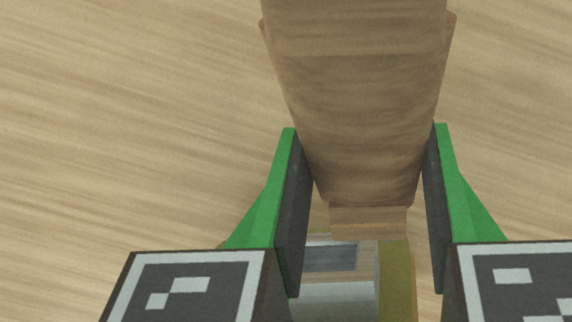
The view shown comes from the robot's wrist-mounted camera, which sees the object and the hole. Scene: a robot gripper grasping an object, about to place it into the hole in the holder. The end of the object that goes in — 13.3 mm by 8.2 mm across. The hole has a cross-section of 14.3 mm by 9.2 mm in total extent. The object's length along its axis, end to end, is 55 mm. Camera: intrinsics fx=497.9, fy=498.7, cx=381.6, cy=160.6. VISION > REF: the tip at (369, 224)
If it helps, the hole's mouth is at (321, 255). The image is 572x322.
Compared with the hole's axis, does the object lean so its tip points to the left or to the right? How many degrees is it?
0°
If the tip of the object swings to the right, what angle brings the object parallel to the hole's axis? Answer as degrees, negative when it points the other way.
0
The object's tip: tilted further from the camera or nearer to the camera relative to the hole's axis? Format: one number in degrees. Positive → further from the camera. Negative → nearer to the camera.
15
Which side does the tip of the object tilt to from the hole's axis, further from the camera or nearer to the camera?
further
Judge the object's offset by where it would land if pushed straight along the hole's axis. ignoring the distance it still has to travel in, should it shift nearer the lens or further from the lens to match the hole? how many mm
further from the lens, 7.5 mm
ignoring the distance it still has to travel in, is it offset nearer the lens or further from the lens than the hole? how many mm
nearer the lens, 7.5 mm
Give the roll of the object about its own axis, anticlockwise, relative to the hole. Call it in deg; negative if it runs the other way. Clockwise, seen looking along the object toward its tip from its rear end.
1
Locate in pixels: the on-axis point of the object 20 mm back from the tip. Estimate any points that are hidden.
(364, 140)
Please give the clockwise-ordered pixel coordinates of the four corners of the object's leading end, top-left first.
(337, 209), (402, 208), (404, 239), (334, 241)
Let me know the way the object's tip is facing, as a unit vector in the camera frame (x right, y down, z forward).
[0.02, 0.75, 0.66]
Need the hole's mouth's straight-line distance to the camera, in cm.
10.7 cm
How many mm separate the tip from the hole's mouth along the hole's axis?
11.1 mm
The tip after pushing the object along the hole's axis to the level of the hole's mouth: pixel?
(374, 271)
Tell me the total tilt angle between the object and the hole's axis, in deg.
15°
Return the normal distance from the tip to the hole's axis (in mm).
12.6 mm
